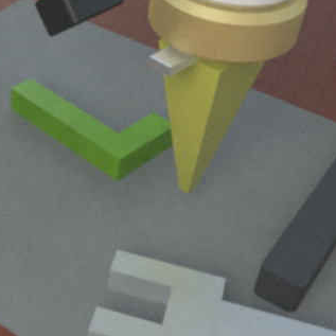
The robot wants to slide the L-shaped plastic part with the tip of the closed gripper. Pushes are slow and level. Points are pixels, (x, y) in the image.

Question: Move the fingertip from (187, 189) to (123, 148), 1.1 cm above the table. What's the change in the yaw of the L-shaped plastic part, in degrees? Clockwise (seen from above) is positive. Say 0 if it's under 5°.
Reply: 0
